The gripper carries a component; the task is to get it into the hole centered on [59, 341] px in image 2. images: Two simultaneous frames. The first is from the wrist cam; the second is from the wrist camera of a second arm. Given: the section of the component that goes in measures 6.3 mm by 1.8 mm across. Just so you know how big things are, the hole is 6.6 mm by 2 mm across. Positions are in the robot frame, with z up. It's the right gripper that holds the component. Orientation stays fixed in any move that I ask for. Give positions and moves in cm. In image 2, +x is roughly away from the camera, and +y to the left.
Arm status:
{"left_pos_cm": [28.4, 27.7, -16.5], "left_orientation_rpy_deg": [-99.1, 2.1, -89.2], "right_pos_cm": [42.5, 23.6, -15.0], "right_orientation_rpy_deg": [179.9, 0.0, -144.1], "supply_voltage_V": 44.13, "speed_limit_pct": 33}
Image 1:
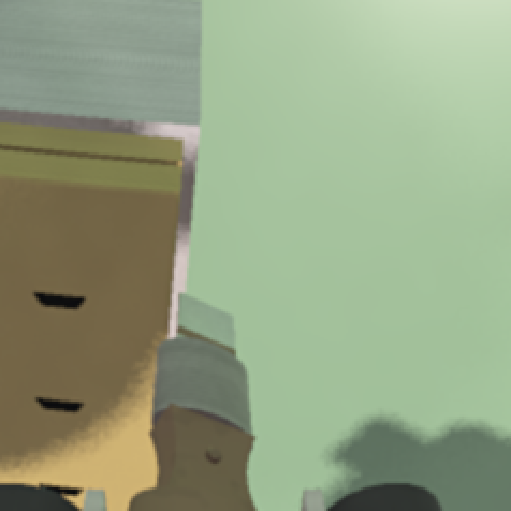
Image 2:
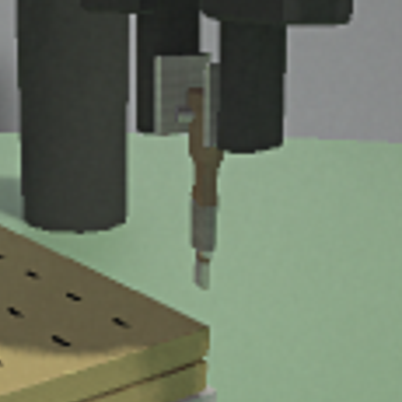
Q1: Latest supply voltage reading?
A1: 44.13 V

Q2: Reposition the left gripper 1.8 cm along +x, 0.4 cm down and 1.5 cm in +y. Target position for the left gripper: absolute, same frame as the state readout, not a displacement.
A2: [30.2, 29.2, -16.9]
